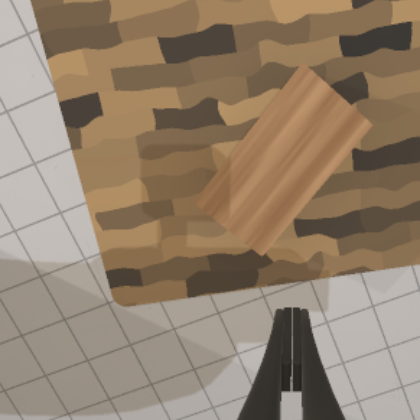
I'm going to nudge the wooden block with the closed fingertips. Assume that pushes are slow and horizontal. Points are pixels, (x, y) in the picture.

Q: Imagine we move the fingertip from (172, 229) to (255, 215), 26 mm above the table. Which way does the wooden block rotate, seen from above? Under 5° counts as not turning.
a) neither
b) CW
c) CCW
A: c
